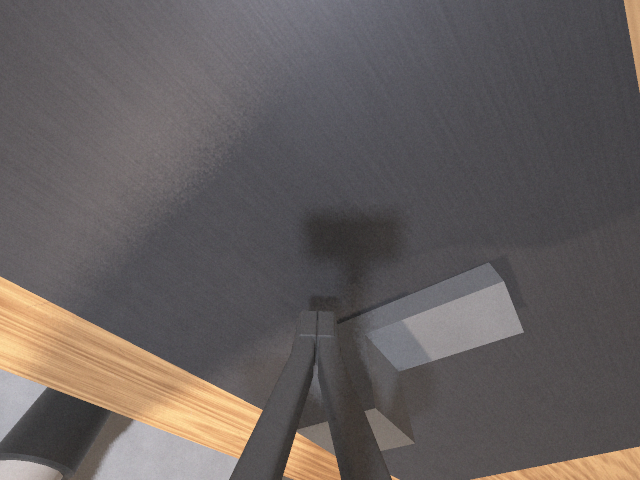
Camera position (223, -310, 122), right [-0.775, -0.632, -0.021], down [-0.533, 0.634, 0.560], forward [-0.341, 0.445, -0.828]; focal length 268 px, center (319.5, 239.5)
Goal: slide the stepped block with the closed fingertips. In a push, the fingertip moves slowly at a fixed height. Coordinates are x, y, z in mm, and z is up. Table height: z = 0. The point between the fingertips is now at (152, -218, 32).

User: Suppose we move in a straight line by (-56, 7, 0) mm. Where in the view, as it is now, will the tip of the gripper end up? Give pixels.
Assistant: (382, 371)

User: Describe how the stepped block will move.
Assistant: It slides, and turns clockwise by about 25° (seen from above).

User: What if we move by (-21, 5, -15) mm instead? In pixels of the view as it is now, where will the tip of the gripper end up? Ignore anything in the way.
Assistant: (339, 325)

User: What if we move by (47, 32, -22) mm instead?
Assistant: (221, 288)

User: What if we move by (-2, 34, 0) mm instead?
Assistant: (282, 356)

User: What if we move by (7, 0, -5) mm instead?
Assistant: (307, 313)
